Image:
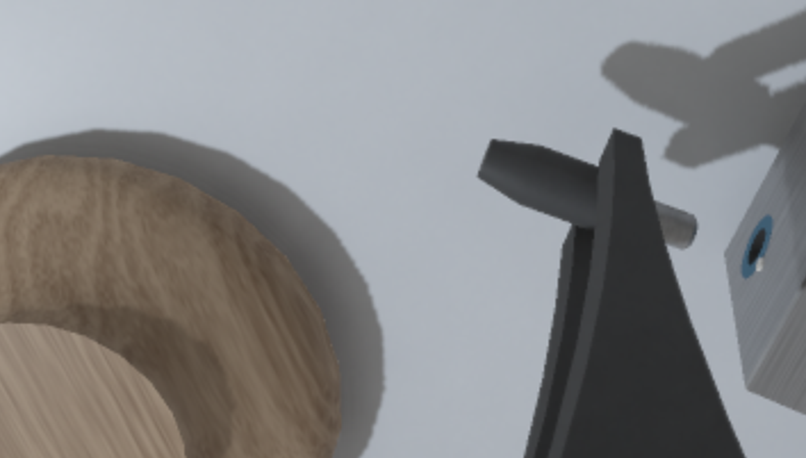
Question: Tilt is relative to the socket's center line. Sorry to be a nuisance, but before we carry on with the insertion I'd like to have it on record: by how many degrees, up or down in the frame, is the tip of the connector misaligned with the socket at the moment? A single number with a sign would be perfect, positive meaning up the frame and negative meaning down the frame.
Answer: +3.3°
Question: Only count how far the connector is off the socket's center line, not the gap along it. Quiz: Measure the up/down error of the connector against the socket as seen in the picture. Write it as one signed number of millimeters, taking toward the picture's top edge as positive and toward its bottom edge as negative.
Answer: -2 mm
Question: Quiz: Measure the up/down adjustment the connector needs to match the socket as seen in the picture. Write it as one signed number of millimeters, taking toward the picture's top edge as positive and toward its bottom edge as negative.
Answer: +2 mm
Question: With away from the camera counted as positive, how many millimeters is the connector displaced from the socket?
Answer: -2 mm
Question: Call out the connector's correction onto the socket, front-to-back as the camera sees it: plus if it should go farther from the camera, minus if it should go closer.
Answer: +2 mm
